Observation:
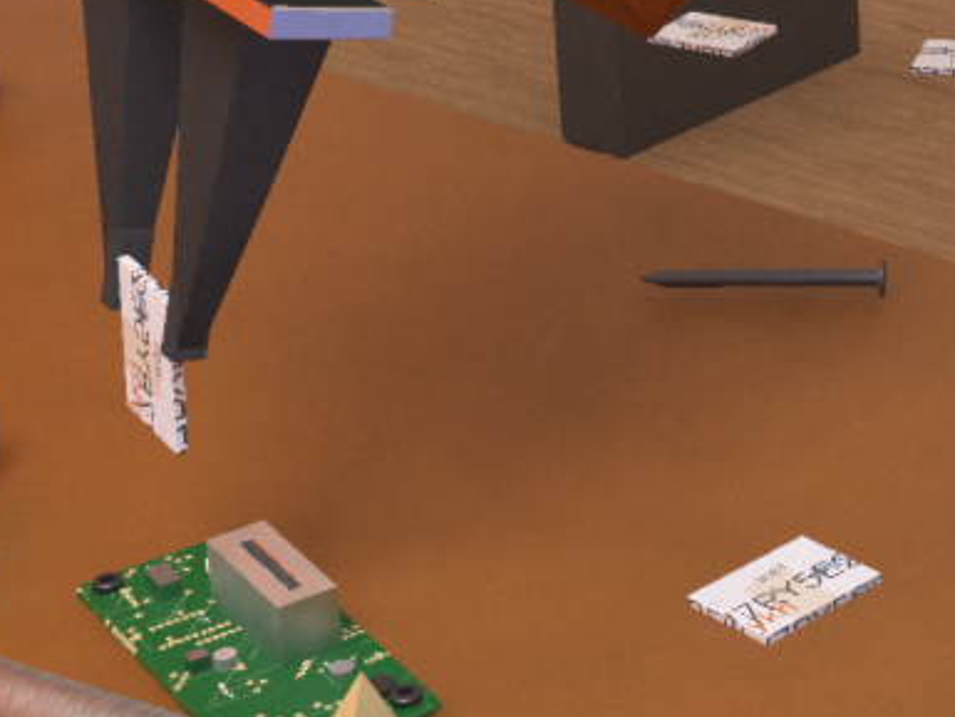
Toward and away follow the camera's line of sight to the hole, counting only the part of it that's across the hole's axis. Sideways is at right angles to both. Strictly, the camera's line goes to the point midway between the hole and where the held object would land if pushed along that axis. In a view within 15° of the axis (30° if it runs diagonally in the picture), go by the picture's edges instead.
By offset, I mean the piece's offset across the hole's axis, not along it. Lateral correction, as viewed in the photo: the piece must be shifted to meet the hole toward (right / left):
Right
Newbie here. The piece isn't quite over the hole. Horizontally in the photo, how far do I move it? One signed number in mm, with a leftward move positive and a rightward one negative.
-18.3 mm
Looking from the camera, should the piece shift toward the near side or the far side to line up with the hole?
Far side
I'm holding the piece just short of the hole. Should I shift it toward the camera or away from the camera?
I should shift it away from the camera.
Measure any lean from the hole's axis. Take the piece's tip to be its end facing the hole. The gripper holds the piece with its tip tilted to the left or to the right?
The tip is tilted to the left.
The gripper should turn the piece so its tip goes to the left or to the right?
So the tip goes to the right.
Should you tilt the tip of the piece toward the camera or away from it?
toward
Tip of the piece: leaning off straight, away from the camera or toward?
Away
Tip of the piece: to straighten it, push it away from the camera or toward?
Toward
